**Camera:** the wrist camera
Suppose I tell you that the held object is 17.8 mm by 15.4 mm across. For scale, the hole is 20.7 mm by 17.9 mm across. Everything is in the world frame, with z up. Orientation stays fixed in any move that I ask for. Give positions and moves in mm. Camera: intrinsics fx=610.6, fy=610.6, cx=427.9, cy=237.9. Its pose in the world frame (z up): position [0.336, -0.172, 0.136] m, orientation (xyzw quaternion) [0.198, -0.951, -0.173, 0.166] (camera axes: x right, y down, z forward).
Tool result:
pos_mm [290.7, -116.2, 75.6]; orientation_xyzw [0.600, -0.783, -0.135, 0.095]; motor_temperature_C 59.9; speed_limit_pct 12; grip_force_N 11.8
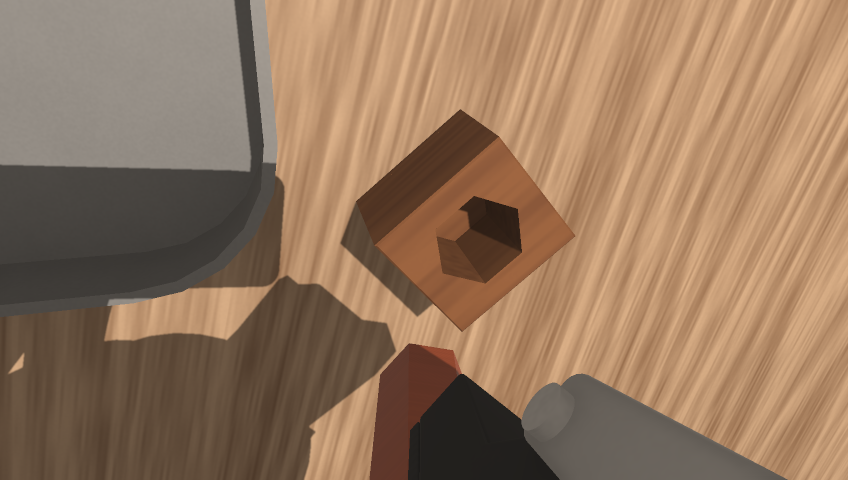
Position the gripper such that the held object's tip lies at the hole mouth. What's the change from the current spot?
[-2.9, -27.9, -11.9]
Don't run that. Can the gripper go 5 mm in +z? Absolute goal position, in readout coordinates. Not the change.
[290.7, -116.2, 80.6]
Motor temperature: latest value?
59.9 C
